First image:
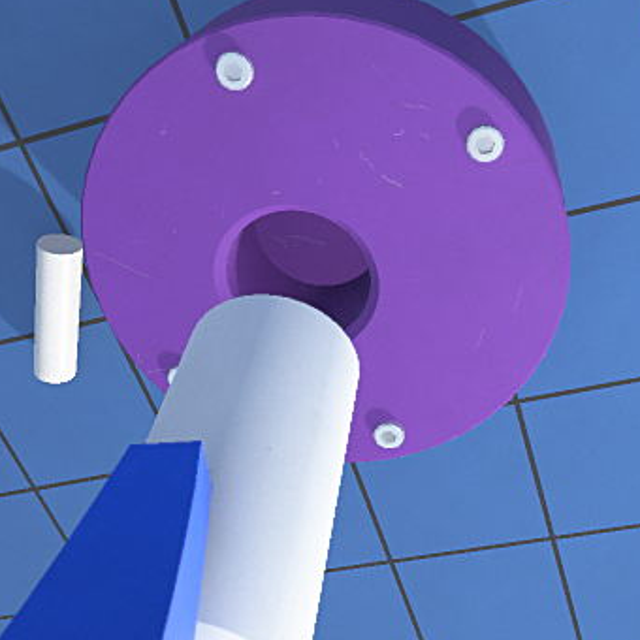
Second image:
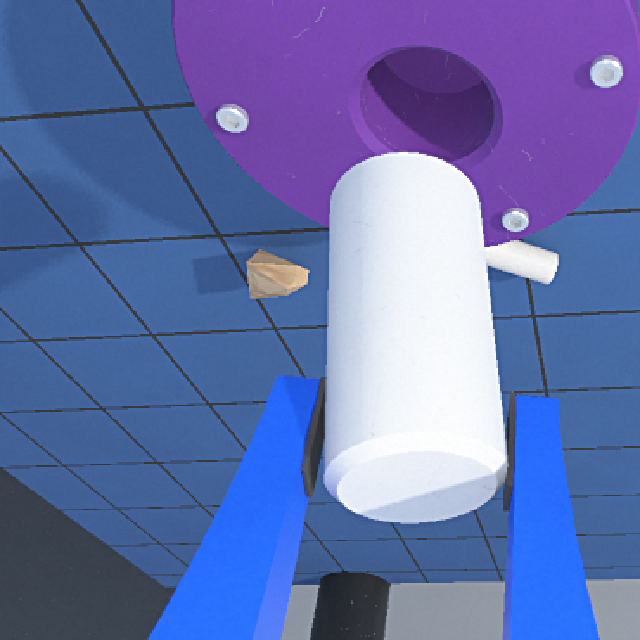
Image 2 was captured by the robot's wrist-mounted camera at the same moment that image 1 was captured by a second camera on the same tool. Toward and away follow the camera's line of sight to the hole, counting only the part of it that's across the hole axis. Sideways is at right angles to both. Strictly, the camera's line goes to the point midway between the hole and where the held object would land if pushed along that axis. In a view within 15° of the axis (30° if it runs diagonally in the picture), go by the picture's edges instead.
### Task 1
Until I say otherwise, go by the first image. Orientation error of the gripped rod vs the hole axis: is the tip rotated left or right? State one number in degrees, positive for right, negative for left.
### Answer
-3
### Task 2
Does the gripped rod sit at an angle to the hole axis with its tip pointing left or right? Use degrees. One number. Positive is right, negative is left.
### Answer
-3
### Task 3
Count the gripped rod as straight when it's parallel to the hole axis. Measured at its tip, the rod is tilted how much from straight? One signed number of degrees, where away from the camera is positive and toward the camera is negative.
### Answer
-7°
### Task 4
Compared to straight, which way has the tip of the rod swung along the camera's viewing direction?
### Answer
Toward the camera
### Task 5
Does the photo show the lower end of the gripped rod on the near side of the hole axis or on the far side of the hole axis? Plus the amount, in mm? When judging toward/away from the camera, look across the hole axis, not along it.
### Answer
2.2 mm to the near side
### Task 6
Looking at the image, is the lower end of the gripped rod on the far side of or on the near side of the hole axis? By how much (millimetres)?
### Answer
2.2 mm to the near side
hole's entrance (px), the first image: (296, 282)
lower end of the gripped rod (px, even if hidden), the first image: (276, 356)
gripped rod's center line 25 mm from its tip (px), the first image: (244, 464)
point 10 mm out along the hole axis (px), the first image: (286, 306)
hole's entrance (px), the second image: (426, 115)
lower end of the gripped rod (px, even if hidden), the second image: (405, 204)
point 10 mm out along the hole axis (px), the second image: (422, 146)
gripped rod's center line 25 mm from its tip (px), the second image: (410, 303)
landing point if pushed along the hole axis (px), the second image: (421, 105)
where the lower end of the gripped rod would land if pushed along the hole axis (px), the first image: (307, 277)
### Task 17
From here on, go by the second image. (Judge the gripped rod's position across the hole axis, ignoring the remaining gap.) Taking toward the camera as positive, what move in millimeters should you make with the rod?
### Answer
-2.3 mm
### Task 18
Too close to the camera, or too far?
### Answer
Too close.
